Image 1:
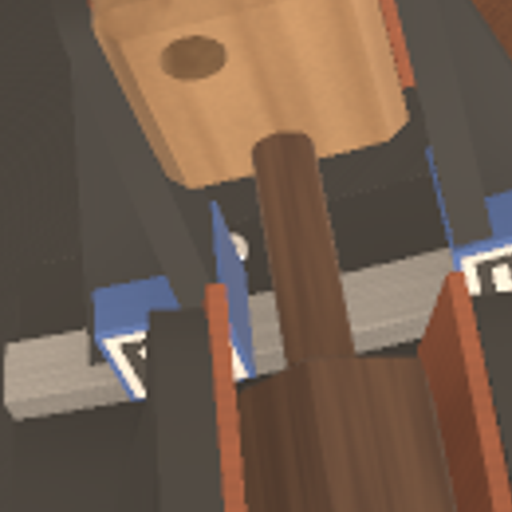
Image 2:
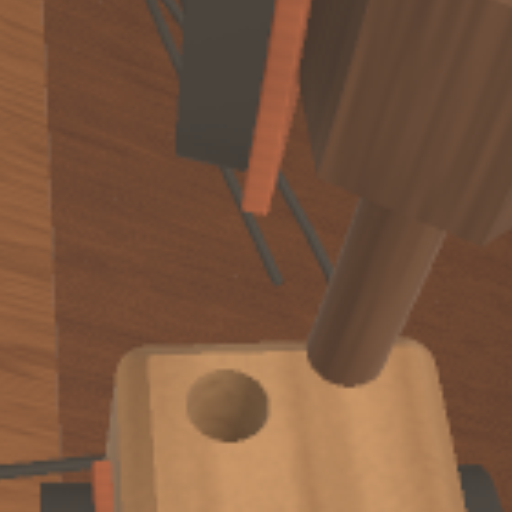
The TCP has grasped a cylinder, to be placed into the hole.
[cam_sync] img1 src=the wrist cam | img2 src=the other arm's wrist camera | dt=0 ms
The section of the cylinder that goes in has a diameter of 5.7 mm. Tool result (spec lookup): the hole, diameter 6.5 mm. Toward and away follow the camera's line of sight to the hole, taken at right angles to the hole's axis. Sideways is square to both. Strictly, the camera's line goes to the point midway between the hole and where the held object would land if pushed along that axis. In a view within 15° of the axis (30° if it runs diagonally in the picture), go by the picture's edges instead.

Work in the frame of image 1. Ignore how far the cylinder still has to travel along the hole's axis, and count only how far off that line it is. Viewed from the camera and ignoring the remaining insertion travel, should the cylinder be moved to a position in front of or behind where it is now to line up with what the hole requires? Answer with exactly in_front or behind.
in_front
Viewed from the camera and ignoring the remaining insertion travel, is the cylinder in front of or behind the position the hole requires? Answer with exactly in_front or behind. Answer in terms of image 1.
behind
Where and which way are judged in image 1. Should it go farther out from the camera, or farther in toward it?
Farther in toward the camera, 1 mm.
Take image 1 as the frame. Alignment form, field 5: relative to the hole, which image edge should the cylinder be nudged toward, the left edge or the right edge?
Left edge
